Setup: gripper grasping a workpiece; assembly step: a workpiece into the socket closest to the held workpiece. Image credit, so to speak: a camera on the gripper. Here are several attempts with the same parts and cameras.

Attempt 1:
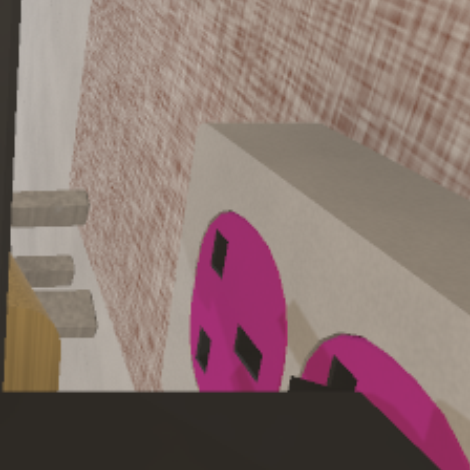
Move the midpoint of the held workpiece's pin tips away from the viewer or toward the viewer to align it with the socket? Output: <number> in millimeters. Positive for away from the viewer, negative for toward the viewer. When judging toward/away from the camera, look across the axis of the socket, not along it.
-4.7
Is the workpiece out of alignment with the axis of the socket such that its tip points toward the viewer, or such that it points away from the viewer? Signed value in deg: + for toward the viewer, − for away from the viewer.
1
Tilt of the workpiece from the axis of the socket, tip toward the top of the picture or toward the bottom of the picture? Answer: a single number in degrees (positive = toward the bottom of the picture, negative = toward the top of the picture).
-2
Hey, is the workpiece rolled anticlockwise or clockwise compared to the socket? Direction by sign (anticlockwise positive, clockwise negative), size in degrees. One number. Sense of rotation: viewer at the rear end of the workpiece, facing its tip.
-28
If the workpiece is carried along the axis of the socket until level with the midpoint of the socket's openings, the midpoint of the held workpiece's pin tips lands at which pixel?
(216, 281)

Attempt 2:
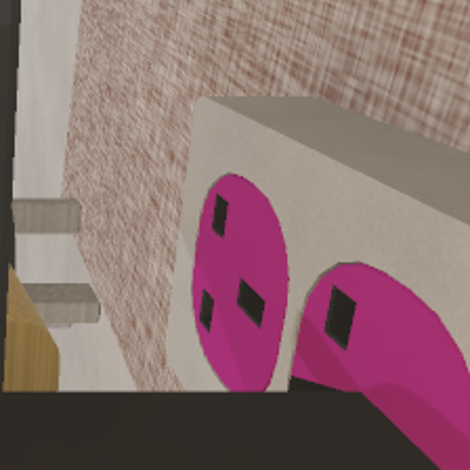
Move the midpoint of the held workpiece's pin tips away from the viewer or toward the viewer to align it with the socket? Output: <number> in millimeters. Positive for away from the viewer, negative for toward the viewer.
0.0
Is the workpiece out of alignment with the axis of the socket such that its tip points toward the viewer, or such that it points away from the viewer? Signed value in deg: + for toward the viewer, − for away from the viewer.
0
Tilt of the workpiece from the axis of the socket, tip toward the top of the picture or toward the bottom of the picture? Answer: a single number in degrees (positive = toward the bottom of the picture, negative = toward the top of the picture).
0
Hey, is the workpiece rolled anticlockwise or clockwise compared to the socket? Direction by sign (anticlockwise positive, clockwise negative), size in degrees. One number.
0
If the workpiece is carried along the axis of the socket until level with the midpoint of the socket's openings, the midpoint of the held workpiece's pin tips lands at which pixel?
(232, 284)

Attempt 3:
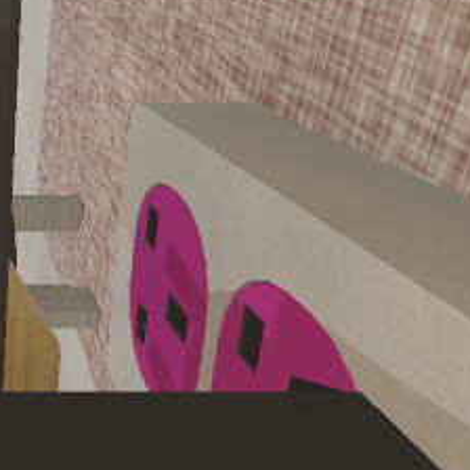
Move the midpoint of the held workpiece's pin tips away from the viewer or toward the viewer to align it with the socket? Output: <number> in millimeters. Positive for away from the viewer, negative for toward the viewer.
-4.8
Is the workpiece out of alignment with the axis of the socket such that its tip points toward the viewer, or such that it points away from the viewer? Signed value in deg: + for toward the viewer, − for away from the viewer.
0
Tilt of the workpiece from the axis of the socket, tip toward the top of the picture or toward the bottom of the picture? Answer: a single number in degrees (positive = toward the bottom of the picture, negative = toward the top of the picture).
0
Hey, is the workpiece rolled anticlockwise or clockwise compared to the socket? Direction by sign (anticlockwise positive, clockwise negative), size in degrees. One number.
-7
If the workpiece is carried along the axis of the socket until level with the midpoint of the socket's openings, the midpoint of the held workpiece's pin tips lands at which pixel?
(152, 284)
